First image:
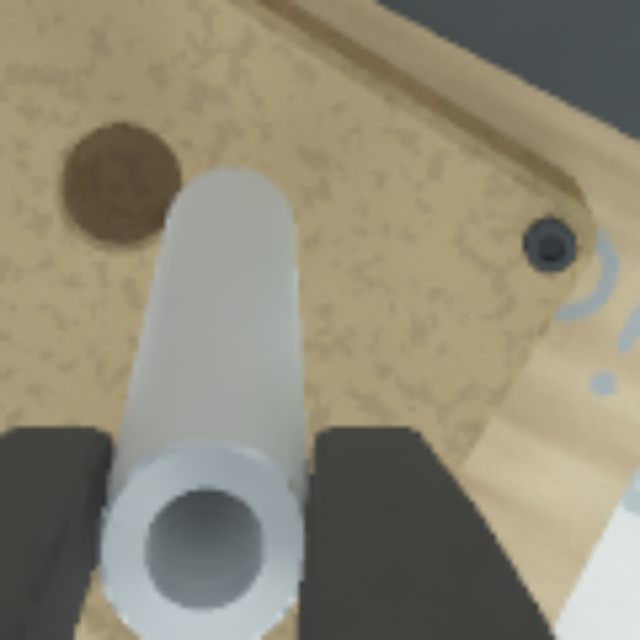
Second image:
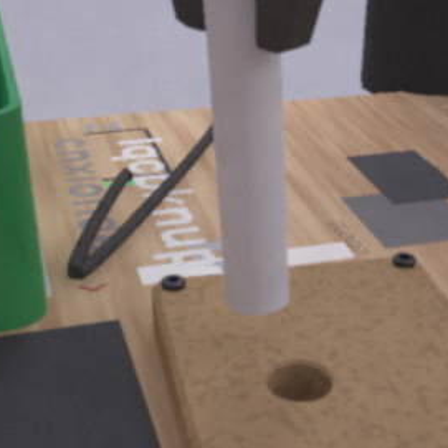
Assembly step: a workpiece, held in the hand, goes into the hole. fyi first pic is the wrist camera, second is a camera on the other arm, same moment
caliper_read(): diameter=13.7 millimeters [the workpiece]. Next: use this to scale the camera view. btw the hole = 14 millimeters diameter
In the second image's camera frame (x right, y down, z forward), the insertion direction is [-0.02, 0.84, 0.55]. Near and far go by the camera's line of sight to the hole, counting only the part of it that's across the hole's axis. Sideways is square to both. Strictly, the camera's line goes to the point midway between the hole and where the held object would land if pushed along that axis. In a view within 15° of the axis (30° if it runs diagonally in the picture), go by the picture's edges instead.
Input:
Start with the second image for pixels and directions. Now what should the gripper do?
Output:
Swing the workpiece's tail end 4° right and 2° to the near side, pivoting on its tip. Move the workpiece 9.6 mm right and 10.0 mm to the near side. Then slide it straight in.
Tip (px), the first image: (230, 232)
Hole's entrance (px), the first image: (120, 186)
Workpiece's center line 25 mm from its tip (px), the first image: (223, 320)
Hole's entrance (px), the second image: (299, 379)
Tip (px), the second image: (257, 299)
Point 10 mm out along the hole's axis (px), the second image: (301, 340)
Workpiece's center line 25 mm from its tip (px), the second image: (251, 189)
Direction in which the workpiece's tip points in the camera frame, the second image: [0.04, 0.86, 0.51]
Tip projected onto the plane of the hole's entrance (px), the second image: (256, 352)
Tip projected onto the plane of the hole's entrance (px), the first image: (241, 192)
